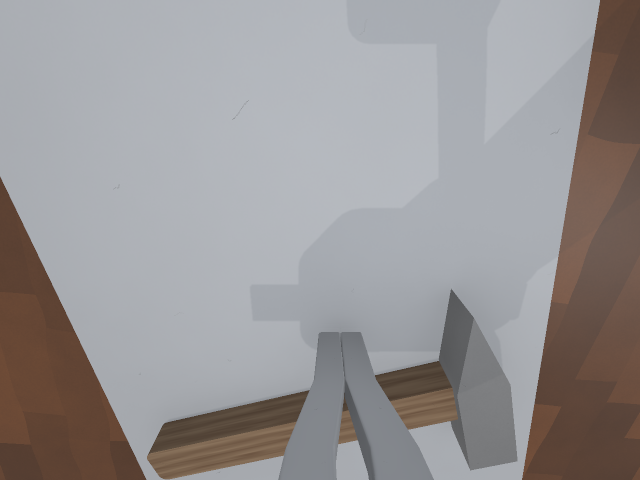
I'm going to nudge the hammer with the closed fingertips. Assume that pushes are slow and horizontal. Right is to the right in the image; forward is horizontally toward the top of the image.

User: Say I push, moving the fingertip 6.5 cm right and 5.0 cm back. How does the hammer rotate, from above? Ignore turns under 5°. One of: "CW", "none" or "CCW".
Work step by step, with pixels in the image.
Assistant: The push goes from (339, 341) to (462, 418).
In the image, it goes mostly right.
The center of mass is at (455, 396). Projected to the push's height, it's at (450, 385).
The push's line passes below the center of mass.
Pushing right, below the center of mass, turns it counterclockwise.
Answer: CCW

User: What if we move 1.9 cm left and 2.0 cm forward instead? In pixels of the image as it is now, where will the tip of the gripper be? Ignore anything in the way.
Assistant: (297, 304)
